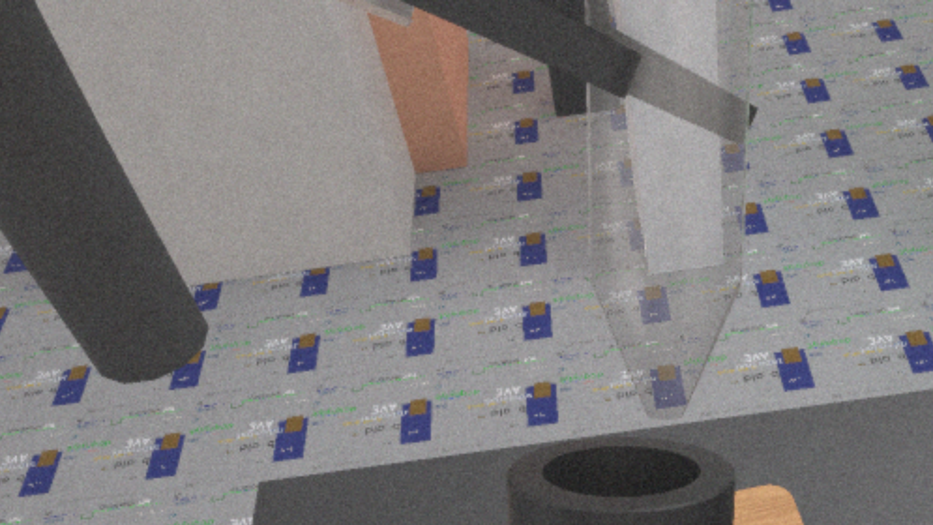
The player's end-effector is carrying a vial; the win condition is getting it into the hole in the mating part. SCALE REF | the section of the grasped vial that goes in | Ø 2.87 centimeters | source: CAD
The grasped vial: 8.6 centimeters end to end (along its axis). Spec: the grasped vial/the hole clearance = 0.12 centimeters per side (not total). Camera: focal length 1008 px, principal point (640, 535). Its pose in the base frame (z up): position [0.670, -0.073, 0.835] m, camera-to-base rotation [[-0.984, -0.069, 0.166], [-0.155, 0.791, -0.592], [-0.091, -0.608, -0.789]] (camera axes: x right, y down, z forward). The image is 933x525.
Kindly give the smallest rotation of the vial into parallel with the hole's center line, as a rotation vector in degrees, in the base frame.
[0, 0, 0]

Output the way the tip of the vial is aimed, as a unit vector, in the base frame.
[0.00, 0.51, -0.86]

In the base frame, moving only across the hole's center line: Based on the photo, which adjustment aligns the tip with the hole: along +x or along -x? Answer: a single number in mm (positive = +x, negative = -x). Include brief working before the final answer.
Move right ≈ -8.6 mm, along [-0.98, -0.15, -0.09]
Move to the far side ≈ -6.5 mm, along [0.18, -0.85, -0.50]
x: -8.6 × -0.98 + -6.5 × 0.18 = 7.3 mm
=> 7.3

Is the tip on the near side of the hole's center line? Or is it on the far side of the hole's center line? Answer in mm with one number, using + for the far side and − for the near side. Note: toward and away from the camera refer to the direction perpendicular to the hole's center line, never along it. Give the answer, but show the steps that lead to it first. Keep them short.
Tip at (665, 414), hole at (621, 469)
Gap along the axis ≈ 9.3 mm
Pushed straight in, it lands at (664, 459)
Its miss has a component of 10.4 px to the far side
Scale that way ≈ 1.6 px/mm
Offset = 10.4 / 1.6 = 6.5 mm
=> 6.5
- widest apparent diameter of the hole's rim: 158 px
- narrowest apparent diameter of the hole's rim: 51 px
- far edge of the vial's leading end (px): (664, 409)
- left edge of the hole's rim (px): (542, 469)
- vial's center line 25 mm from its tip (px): (666, 286)
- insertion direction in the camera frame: [0.00, 0.92, 0.38]
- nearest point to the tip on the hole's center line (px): (621, 423)
